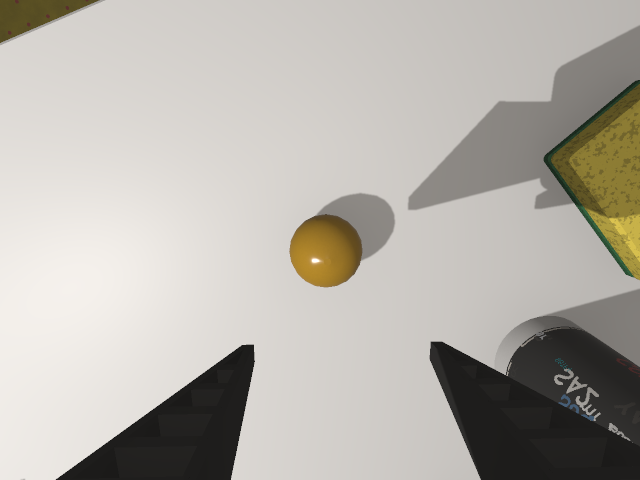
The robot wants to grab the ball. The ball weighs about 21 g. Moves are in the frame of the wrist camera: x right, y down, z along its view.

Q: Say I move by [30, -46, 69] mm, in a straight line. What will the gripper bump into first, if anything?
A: The ball

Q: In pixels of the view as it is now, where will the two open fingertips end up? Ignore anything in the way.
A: [331, 229] and [446, 228]

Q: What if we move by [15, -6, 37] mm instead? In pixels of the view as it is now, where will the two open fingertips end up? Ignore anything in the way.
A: [301, 314] and [438, 312]
